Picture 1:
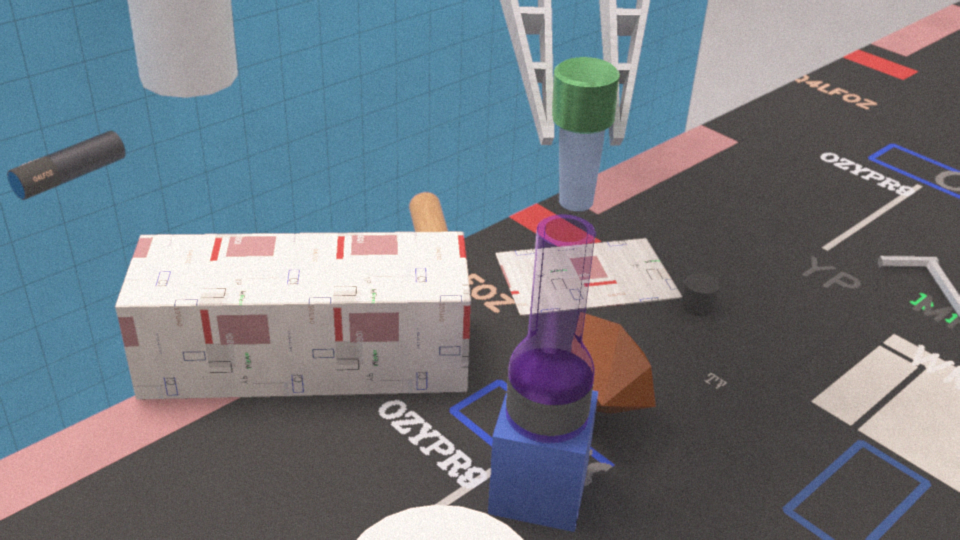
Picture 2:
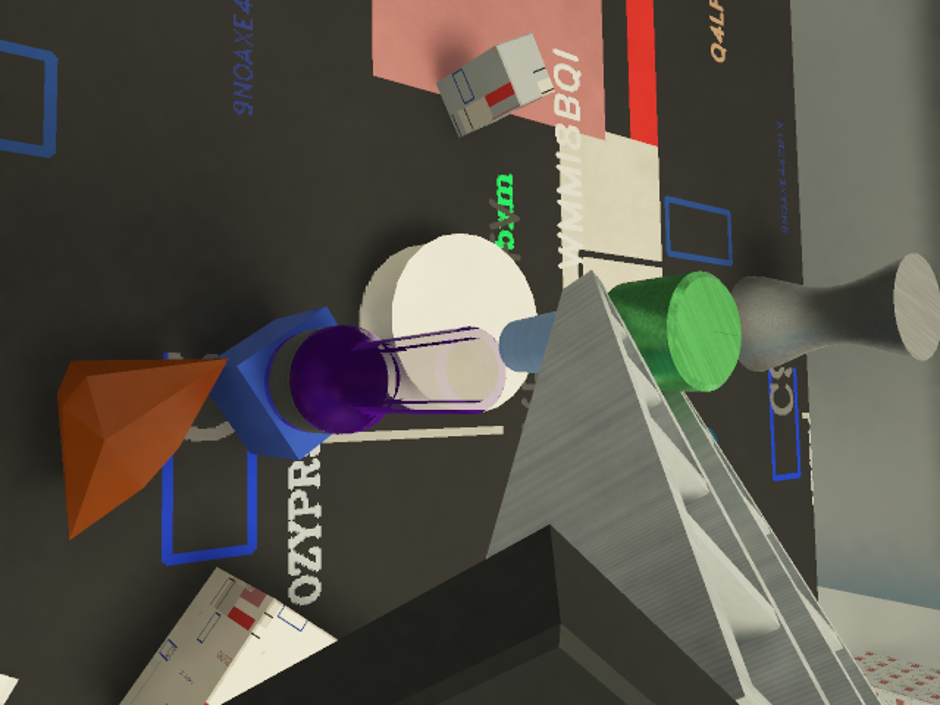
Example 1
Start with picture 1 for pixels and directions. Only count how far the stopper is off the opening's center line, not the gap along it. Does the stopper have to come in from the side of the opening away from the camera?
No

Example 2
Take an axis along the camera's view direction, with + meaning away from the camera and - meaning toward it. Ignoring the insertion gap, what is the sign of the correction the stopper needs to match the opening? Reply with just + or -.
+

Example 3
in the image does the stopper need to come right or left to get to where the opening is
left

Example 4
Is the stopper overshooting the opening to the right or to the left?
right

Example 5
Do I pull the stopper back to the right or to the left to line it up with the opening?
left
